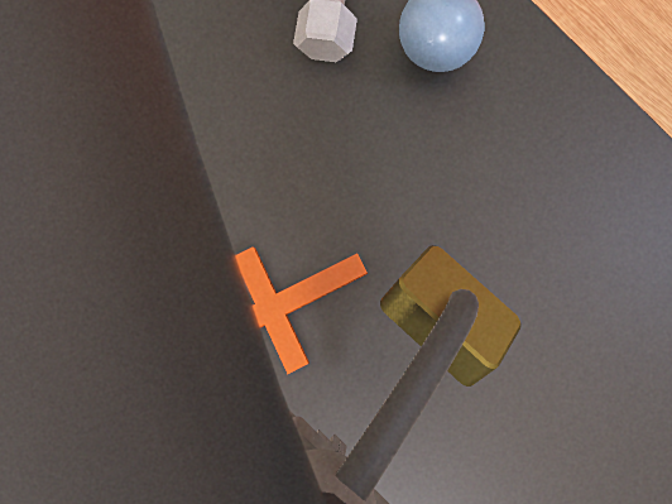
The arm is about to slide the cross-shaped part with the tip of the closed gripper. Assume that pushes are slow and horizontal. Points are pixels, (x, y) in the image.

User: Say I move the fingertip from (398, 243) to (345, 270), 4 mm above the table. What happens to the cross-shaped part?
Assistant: It slides along with almost no turn.
